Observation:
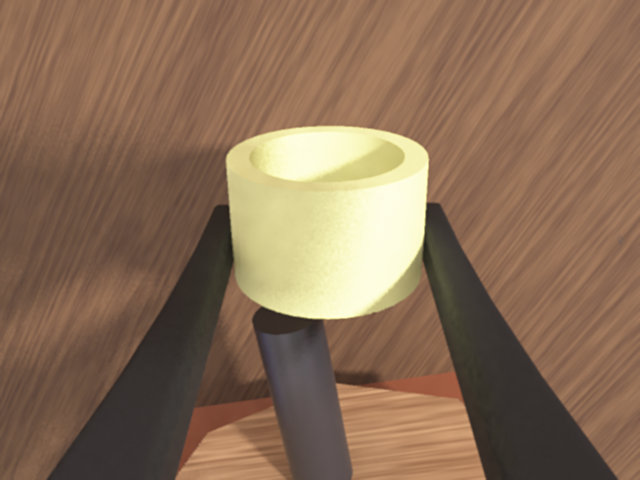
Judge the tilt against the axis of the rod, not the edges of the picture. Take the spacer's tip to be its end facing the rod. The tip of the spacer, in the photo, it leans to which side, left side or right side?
left
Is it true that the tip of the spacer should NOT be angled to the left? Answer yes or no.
yes
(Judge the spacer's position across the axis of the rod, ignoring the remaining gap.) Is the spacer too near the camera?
Yes
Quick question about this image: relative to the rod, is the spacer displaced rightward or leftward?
It's displaced rightward.
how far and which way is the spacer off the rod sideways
9.0 mm right
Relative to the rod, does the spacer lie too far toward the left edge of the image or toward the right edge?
It lies too far toward the right edge.
